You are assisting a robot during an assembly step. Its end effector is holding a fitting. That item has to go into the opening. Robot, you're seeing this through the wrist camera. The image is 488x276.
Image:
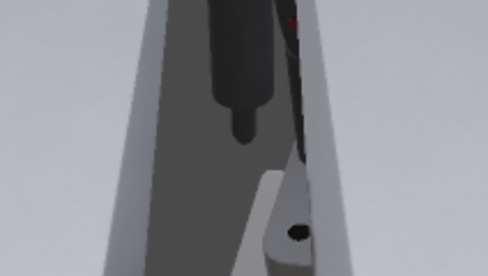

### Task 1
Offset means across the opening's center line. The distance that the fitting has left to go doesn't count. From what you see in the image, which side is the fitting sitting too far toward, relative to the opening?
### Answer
The left
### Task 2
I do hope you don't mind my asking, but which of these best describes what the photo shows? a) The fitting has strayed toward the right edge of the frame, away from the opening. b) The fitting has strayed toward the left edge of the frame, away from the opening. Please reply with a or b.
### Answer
b
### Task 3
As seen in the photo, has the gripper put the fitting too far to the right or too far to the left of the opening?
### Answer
It has put it too far to the left.
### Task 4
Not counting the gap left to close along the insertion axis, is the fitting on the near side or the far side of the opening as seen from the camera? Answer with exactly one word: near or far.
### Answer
far
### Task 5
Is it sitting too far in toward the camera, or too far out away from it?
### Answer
Too far out away from it
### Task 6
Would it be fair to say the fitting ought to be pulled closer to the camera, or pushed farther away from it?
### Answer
pulled
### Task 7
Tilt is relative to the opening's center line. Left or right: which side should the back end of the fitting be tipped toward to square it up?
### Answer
Left
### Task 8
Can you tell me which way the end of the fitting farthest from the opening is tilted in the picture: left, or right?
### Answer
Right
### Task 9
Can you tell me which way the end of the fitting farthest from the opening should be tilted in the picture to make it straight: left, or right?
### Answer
Left
